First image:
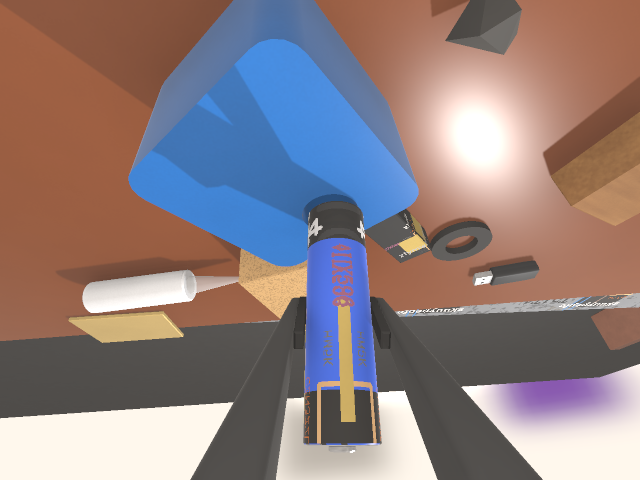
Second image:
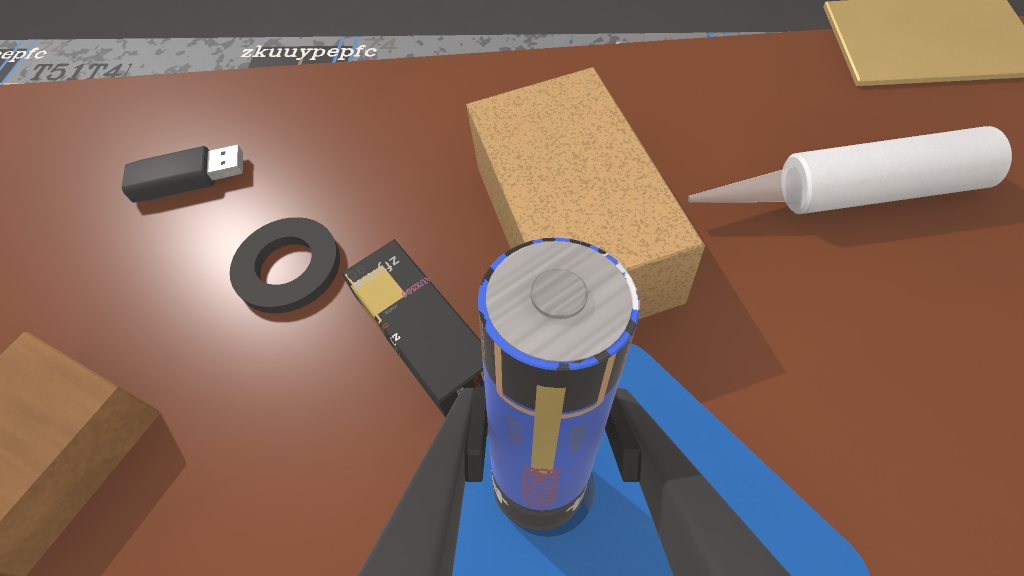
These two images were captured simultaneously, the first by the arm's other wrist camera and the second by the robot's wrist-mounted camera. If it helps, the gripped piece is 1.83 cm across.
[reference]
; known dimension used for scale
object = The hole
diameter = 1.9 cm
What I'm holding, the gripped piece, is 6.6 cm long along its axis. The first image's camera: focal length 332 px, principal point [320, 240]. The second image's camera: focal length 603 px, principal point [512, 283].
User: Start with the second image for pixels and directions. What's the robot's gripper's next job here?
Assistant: Swing the gripped piece's tail end 5 degrees to the left and 5 degrees toward the bottom of the picture, pivoting on its tip. Move the gripped piece 1.6 mm to the right. Then guide it straight in.

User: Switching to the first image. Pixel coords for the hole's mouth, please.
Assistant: [330, 213]

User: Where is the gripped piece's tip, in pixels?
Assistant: [335, 216]

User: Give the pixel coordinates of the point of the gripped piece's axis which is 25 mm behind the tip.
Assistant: [337, 286]

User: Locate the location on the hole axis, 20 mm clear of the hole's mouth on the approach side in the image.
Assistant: [337, 264]

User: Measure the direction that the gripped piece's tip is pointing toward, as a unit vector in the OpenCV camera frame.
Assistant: [0.00, -0.86, 0.52]

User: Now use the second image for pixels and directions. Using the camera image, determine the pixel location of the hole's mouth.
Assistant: [546, 486]

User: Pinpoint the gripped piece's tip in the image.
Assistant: [538, 483]

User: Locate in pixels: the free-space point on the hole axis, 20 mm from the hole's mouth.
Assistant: [543, 458]

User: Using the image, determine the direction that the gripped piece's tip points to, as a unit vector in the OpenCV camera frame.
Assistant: [0.00, 0.59, 0.81]

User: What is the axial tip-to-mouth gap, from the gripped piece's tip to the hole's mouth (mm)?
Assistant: 1.1

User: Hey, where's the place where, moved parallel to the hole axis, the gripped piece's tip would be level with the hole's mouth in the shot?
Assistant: [538, 484]

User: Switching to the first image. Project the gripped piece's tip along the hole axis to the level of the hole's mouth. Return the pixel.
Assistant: [335, 214]
